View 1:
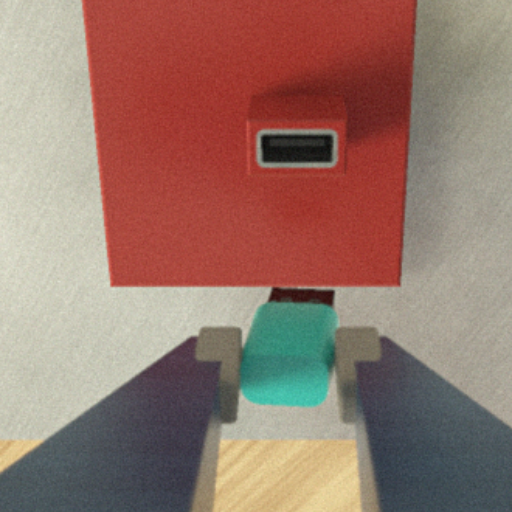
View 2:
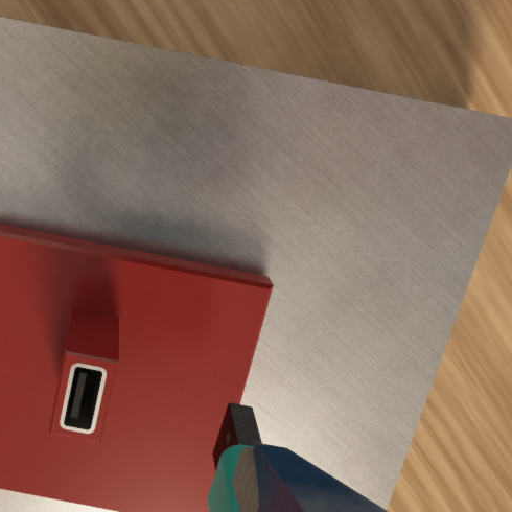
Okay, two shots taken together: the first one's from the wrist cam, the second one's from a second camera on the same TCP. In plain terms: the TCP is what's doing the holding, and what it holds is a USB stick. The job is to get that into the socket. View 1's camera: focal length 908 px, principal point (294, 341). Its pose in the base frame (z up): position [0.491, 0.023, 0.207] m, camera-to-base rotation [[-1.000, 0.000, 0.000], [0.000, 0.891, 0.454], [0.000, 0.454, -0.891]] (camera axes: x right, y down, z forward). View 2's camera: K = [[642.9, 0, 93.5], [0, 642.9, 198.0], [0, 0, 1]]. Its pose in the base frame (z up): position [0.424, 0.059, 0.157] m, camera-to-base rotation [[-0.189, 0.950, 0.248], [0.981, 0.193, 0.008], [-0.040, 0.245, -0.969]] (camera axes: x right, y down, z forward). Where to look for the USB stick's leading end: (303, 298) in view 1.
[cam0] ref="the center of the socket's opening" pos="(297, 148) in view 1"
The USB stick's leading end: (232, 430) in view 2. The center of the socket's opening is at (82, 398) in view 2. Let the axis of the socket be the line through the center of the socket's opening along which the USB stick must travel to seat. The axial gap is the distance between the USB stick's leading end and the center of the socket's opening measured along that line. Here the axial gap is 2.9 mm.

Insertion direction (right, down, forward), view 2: [0.04, -0.24, 0.97]
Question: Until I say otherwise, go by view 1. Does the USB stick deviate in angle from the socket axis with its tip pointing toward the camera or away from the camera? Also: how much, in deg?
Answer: 0 deg
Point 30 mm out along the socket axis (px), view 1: (297, 202)
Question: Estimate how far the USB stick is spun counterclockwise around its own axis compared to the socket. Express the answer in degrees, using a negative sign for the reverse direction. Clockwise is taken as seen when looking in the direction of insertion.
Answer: 0
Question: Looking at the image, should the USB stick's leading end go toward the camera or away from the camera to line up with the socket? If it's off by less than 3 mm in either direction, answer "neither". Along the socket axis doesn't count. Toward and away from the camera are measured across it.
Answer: Toward
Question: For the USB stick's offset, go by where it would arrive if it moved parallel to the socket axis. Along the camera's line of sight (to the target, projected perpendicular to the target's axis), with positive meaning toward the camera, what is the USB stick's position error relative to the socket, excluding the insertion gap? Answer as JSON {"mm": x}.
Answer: {"mm": -28}
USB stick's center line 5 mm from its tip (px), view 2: (236, 449)
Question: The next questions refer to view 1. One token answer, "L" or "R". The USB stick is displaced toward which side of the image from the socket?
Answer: R
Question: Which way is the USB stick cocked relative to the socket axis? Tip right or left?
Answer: Right
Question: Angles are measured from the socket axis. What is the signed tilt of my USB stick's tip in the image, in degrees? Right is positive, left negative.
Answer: 6°
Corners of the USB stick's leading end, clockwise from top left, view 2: (228, 401), (252, 406), (235, 457), (212, 453)
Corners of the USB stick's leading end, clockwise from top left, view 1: (271, 286), (335, 289), (335, 311), (271, 308)
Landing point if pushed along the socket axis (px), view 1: (303, 292)
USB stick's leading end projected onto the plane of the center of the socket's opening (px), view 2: (229, 421)
